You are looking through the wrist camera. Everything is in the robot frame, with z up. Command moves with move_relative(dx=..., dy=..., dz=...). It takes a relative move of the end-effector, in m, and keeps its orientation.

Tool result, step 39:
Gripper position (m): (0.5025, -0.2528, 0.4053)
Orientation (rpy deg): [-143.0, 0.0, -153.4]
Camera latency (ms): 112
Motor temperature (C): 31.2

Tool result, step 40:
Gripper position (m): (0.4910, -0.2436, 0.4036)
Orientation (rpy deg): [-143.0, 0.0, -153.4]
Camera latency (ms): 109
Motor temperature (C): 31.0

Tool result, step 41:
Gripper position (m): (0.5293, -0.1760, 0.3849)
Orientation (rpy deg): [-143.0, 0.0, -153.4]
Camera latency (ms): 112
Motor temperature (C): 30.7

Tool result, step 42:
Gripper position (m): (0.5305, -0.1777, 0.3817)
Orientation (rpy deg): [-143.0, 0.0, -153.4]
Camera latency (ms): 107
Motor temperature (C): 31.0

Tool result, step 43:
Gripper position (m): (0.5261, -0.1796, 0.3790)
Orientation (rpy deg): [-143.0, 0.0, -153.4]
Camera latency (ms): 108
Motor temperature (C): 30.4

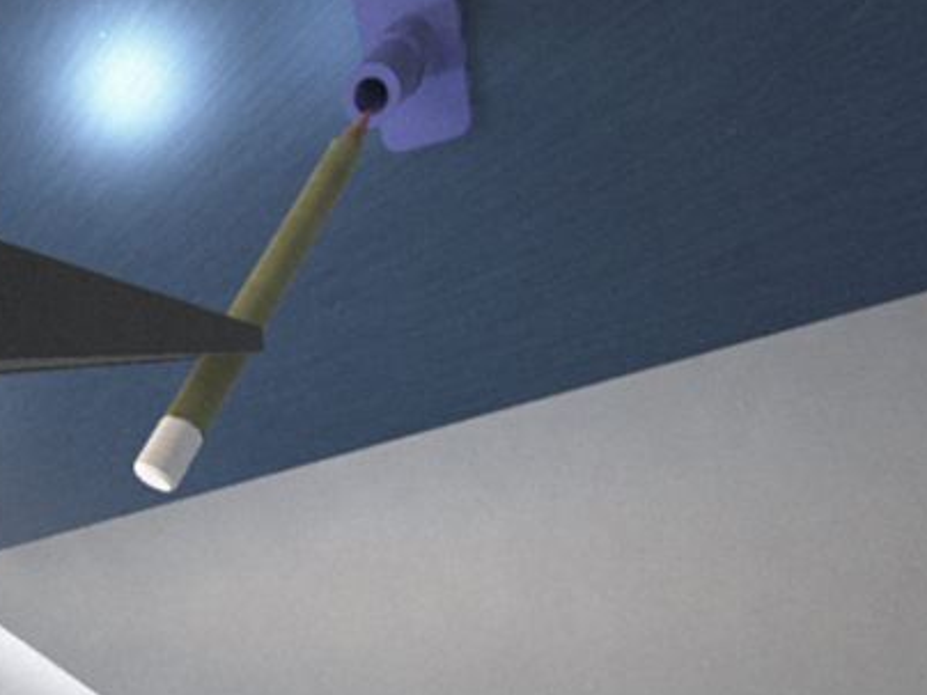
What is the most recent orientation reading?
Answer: [-143.0, 0.0, -153.4]
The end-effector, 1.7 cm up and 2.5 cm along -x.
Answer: move_relative(dx=-0.0250, dy=0.0000, dz=0.0170)
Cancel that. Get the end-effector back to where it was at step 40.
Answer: move_relative(dx=-0.0351, dy=-0.0640, dz=0.0246)
